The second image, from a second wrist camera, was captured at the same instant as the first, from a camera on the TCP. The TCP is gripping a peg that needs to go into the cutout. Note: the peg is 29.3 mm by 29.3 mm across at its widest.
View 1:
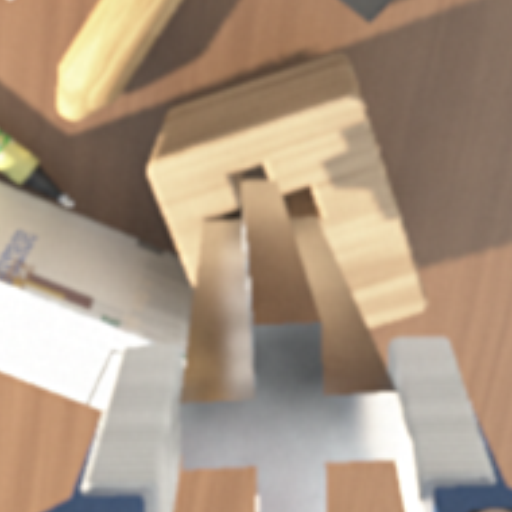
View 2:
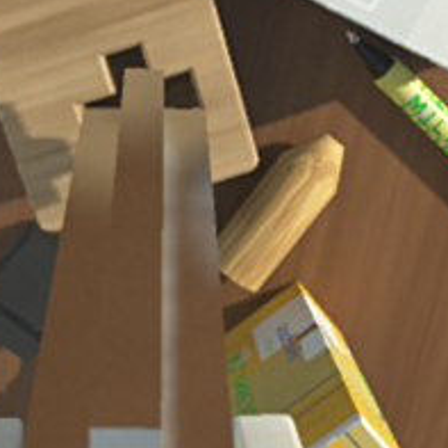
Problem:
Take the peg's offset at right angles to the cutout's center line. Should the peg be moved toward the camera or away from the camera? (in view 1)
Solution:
away from the camera
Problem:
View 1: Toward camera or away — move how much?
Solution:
1.5 mm away from the camera.
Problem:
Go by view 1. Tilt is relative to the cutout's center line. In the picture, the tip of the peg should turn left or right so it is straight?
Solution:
right
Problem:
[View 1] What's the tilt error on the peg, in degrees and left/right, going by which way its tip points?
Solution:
2° left
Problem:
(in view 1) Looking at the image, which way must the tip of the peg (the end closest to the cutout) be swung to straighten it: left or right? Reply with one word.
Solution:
right
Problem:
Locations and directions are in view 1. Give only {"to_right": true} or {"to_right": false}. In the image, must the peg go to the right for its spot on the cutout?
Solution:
{"to_right": true}
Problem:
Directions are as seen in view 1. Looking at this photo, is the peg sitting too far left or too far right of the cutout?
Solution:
It's sitting too far left.
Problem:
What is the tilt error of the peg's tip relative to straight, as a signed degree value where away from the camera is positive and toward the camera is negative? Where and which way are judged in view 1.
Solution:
+11°
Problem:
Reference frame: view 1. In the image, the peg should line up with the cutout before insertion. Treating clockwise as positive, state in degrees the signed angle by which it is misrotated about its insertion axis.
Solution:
+17°
